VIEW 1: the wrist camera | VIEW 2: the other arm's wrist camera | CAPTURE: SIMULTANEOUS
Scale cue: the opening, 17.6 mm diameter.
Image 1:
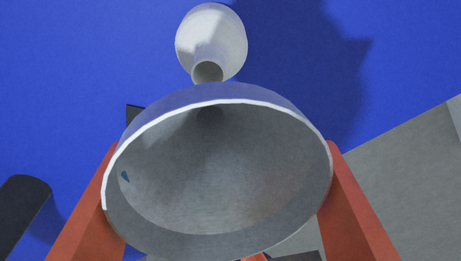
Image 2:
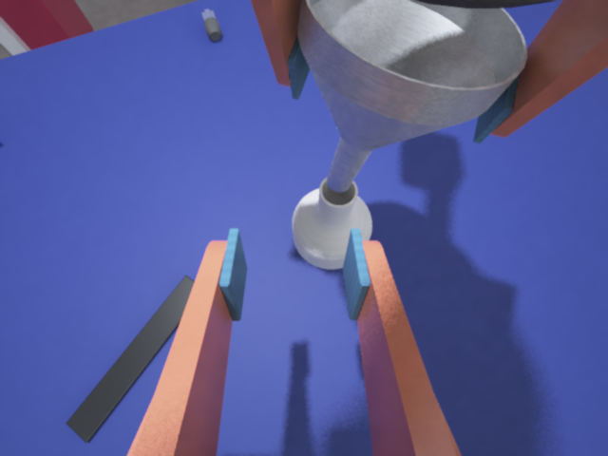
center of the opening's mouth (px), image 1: (208,75)
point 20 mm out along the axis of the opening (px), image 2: (343,168)
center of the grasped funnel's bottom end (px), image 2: (338,182)
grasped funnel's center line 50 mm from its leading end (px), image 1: (215,146)
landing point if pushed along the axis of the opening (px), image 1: (207,80)
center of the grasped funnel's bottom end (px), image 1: (206,92)
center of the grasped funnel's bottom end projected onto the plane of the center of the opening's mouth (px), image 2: (335,195)
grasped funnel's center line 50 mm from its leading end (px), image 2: (379,94)

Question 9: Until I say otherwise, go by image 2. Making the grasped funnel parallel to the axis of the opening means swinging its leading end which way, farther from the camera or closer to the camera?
farther

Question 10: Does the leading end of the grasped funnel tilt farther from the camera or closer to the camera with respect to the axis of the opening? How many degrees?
closer, 6.7°
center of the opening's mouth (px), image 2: (338,190)
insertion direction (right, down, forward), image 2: [0.01, 0.38, 0.92]
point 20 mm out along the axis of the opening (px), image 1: (205,93)

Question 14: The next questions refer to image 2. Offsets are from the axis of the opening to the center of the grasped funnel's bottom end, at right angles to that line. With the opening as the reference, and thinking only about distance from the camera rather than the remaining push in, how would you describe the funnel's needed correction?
Further from the camera

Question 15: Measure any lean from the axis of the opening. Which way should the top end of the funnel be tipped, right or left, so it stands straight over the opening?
It should be tipped left.

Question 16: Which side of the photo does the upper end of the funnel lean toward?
The right.

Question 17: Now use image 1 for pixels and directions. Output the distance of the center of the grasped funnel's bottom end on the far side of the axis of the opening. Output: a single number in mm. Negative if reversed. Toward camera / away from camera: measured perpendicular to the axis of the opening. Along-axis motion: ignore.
3.4

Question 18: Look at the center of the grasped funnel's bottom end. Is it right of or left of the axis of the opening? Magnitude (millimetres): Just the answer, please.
0.0 mm

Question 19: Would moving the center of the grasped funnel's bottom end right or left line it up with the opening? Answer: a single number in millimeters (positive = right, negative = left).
0.0

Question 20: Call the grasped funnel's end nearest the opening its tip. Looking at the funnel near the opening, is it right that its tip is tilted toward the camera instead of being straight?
No

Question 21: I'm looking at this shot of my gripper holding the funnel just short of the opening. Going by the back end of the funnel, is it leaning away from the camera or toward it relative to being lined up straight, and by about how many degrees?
Toward the camera, 8.7°
